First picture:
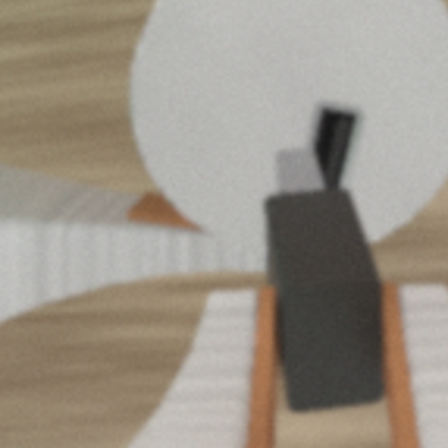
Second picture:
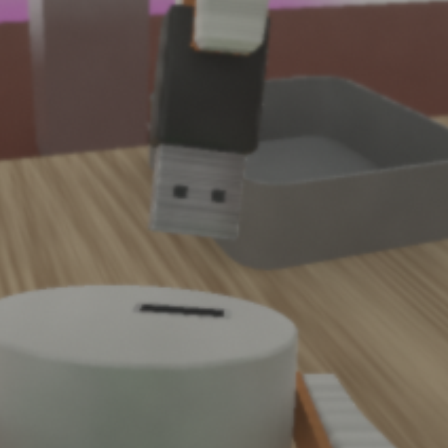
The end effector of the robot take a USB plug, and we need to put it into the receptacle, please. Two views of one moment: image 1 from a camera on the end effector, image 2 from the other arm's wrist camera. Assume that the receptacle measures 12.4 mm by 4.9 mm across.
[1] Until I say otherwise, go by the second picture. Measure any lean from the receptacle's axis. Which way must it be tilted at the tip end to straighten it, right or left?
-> right
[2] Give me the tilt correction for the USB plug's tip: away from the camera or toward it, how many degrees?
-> Away from the camera, 6.1°
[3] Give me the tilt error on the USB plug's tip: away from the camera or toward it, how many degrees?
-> Toward the camera, 6.1°
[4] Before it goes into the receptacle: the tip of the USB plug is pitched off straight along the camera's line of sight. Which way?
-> Toward the lens
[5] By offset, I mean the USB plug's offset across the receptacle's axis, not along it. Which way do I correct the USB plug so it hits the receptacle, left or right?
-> left
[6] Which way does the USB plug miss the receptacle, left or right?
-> right
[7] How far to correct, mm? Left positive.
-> 0.9 mm
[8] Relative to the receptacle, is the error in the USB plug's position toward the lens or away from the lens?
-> Toward the lens
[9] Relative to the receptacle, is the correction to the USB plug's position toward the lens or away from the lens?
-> Away from the lens
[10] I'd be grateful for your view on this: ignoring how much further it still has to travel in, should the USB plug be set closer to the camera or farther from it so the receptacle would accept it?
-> farther
